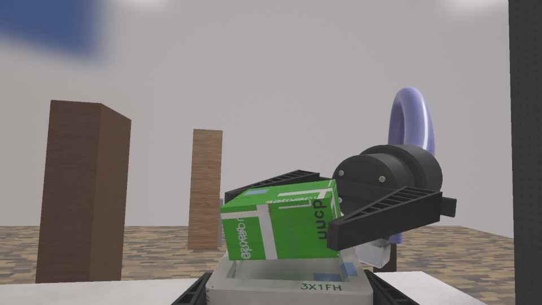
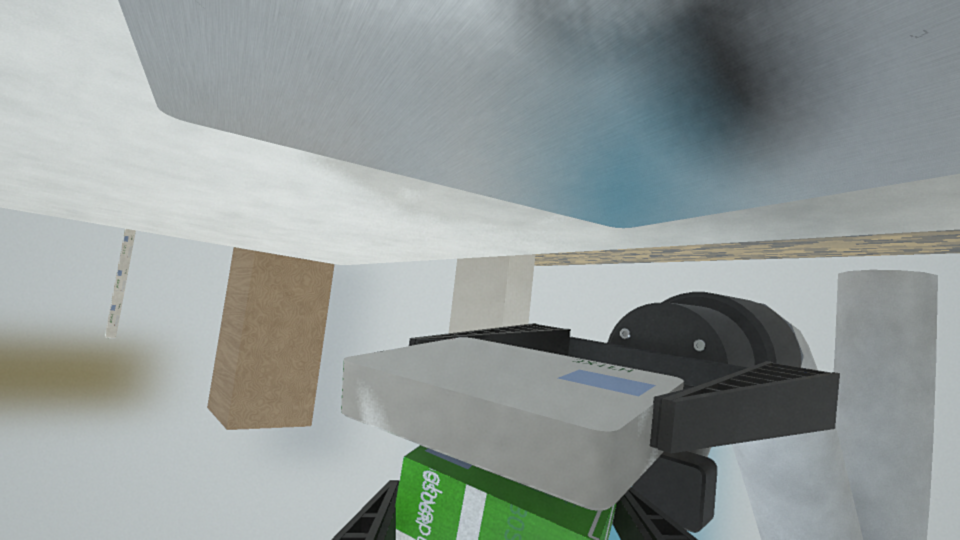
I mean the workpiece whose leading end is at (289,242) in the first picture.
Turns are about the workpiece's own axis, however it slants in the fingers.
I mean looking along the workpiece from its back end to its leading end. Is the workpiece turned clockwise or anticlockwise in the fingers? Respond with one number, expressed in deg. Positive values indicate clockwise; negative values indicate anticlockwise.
-25
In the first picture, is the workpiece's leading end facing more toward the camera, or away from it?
Away
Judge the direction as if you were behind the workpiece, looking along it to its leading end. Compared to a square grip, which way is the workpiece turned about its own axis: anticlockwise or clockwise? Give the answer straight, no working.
Anticlockwise
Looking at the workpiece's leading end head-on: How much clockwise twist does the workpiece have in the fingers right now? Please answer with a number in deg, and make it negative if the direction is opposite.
25
